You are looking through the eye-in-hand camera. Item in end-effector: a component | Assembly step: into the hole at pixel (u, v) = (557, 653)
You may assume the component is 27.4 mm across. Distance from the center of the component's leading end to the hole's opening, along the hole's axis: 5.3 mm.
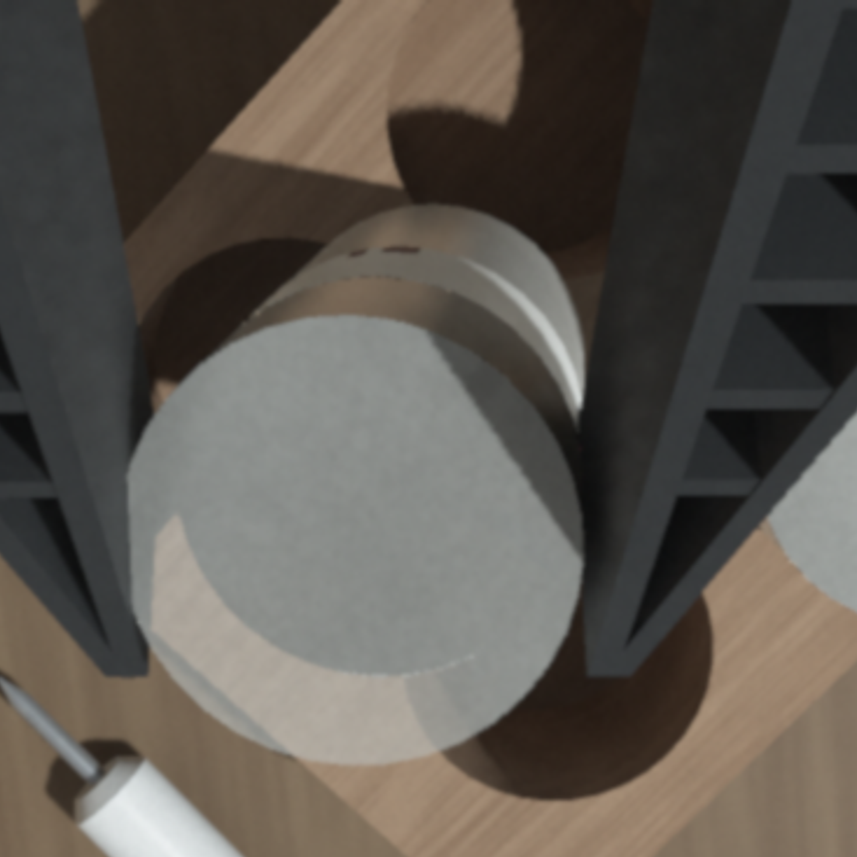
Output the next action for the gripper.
Swing the component's tail end 6 degrees to the right and 3 degrees toward the top of the picture, pivoting on its tip. Shift the component 13 mm to the right and 30 mm toward the bottom of the picture. Then push it straight in.
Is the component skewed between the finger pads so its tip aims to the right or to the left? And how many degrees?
Right, 6 degrees
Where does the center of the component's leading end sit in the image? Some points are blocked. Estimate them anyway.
(431, 355)
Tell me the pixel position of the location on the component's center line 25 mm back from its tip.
(408, 410)
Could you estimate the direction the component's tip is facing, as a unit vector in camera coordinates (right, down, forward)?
[0.12, -0.27, 0.95]
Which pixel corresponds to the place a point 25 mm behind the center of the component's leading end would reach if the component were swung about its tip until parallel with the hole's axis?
(442, 397)
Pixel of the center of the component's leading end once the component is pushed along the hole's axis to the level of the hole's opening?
(430, 348)
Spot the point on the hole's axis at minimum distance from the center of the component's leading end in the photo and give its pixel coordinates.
(562, 669)
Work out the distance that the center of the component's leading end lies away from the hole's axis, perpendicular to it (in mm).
32 mm
